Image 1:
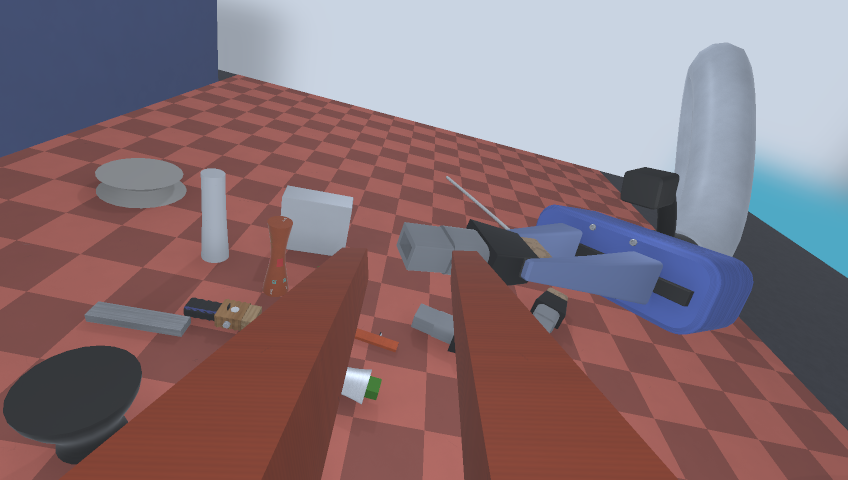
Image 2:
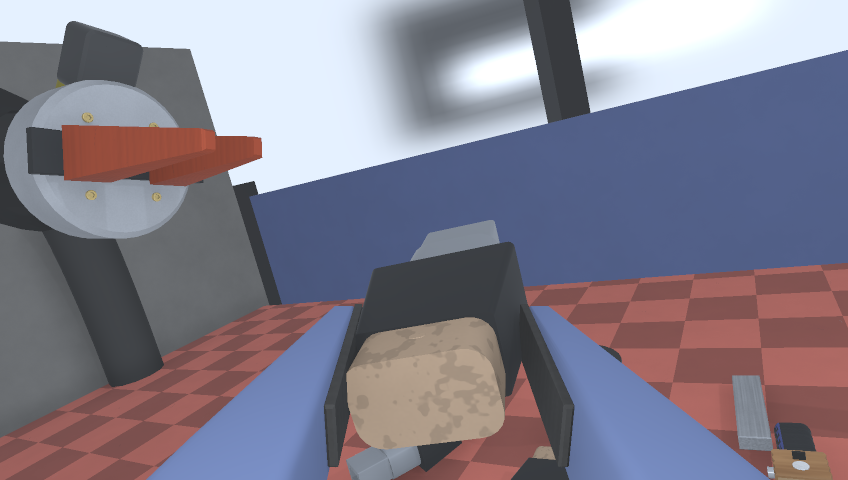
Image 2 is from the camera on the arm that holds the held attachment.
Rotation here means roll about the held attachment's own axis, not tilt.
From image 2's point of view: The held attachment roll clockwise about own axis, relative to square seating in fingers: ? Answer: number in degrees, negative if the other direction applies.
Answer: -15
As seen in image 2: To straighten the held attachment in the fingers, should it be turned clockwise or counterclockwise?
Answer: Clockwise
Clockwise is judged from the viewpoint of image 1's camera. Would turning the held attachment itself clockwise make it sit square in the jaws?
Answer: No
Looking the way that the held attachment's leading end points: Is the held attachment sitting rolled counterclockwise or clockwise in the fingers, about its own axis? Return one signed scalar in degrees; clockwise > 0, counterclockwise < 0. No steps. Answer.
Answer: -15
